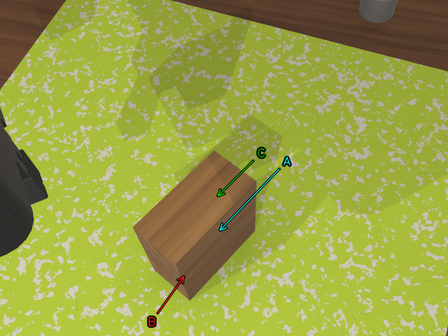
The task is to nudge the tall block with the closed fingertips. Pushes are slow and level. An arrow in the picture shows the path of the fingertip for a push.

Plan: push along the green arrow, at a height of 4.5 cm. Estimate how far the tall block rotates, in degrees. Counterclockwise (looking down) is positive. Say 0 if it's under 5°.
0
